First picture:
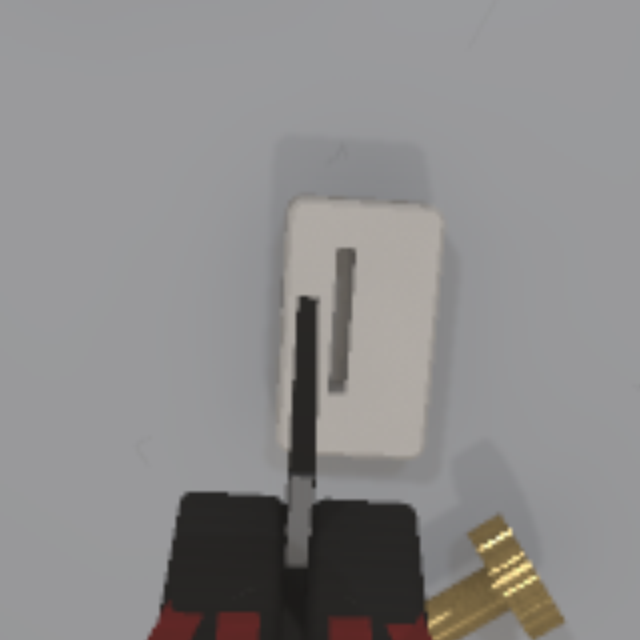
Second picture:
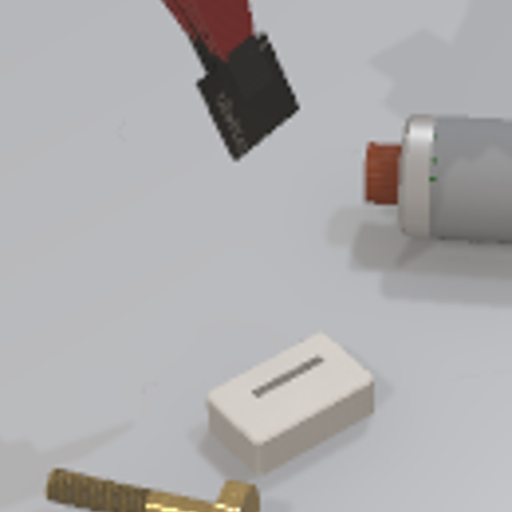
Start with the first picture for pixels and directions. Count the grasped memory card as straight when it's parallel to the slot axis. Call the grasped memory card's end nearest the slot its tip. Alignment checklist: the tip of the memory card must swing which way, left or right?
left
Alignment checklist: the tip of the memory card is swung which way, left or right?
right
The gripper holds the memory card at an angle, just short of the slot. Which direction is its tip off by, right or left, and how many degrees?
Right, 3 degrees
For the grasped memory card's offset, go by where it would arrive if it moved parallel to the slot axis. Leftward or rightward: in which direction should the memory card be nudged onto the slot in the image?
Rightward
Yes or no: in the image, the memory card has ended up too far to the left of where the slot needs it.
Yes
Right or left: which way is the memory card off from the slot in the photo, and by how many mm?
Left, 9.4 mm
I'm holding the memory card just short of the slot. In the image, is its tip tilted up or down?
Up
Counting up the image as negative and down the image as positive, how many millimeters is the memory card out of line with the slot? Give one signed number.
-4.0 mm
